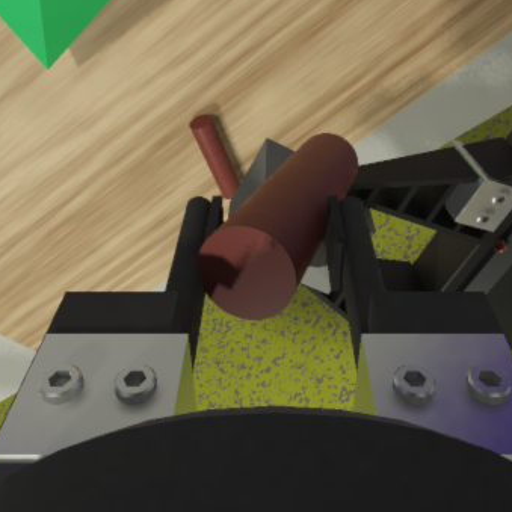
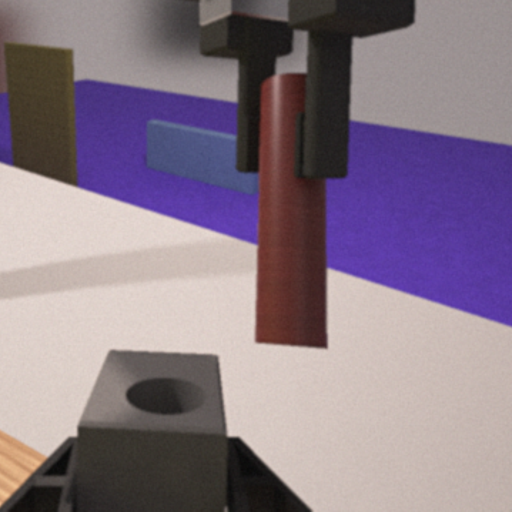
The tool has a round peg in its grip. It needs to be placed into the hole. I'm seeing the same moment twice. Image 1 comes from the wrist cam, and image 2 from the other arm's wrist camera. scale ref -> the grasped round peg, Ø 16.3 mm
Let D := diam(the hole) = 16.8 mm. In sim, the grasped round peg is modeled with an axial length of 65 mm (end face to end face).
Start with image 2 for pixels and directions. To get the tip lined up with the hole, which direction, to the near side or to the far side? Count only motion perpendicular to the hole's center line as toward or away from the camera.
Near side
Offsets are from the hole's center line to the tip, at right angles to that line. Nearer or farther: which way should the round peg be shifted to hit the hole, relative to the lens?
Nearer
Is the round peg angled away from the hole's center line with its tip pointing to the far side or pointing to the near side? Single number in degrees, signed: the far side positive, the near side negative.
-20.0
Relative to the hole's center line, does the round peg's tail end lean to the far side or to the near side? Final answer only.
Far side
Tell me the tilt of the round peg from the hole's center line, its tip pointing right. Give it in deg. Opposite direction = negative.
-0.9
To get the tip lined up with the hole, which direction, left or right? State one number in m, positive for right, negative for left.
-0.0265
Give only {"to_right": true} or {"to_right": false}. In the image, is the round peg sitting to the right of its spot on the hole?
{"to_right": true}
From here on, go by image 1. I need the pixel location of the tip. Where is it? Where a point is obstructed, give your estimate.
x=327, y=163
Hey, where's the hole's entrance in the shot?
x=318, y=245
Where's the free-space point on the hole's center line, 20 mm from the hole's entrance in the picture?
x=323, y=288
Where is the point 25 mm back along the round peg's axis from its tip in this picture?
x=305, y=193
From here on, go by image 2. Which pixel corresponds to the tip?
x=290, y=346
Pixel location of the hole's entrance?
x=165, y=394
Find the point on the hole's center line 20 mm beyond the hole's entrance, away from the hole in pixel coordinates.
x=167, y=299
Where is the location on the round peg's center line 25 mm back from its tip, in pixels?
x=291, y=238
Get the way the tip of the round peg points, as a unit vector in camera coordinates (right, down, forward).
[-0.08, 0.95, -0.29]
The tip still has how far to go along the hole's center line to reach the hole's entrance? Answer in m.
0.0063 m
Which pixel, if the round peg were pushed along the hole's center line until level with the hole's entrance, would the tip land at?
x=289, y=373
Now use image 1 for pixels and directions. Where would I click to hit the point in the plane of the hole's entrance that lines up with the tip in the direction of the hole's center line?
x=325, y=152
